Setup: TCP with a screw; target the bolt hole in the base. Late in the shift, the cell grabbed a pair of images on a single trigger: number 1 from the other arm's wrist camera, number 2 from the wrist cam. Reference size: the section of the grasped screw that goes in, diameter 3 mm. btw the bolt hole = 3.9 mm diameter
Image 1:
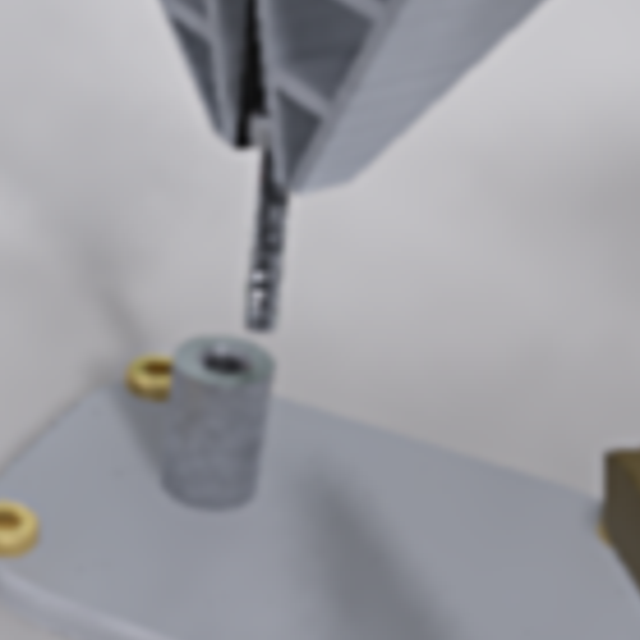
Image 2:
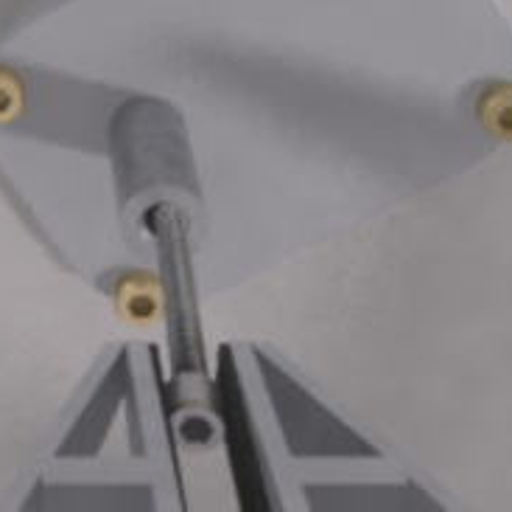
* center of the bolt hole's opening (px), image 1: (224, 359)
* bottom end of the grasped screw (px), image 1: (260, 327)
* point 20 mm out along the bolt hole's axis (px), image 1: (251, 149)
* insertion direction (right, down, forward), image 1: [-0.02, 0.84, 0.54]
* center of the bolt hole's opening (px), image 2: (164, 225)
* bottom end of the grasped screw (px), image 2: (170, 216)
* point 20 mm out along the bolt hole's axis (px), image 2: (202, 436)
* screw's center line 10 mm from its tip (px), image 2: (181, 311)
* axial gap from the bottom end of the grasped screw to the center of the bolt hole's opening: 2.6 mm
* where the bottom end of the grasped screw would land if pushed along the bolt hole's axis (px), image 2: (166, 195)
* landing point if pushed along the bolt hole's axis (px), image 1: (256, 352)
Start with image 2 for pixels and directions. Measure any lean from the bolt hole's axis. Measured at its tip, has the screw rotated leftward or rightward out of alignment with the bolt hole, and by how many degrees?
Rightward, 3°
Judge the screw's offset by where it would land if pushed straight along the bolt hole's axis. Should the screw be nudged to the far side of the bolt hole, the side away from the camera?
Yes
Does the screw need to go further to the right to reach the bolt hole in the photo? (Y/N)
N
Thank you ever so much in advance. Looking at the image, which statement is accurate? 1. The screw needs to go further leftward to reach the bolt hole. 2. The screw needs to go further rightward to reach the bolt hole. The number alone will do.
1
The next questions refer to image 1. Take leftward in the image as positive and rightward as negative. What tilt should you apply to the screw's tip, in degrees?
2°
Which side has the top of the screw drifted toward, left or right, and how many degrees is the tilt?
Left, 2°
